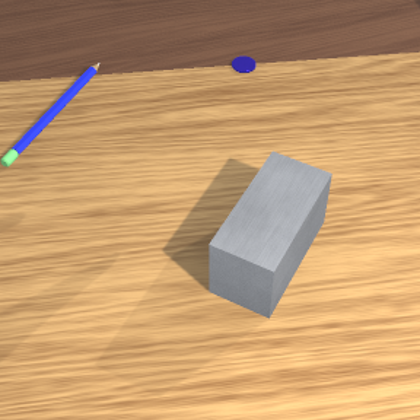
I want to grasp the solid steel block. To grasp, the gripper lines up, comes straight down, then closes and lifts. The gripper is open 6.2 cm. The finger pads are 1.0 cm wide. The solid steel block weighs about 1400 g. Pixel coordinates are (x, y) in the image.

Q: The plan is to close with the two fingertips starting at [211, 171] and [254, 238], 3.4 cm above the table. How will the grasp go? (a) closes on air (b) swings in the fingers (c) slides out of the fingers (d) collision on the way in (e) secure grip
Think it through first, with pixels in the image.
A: Way in: a finger hits the solid steel block at [249, 225].
Answer: d
